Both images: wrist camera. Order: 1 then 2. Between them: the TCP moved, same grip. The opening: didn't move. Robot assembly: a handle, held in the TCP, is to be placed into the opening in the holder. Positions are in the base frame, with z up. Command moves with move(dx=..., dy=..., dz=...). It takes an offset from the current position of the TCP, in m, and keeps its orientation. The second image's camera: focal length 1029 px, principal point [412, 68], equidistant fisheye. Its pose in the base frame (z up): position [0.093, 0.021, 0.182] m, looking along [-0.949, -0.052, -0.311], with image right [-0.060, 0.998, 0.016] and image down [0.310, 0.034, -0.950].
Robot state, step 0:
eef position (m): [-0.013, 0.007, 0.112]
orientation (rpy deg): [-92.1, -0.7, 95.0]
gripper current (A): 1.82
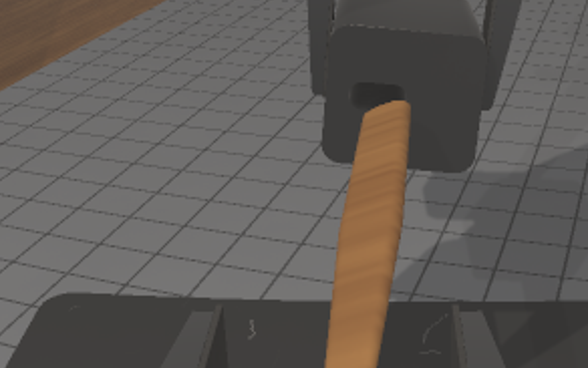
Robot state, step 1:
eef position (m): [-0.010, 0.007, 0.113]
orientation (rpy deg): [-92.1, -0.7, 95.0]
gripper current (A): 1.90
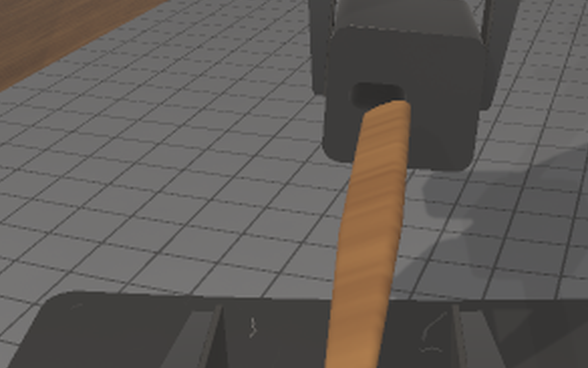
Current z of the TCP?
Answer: 0.113 m

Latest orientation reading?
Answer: [-92.1, -0.7, 95.0]
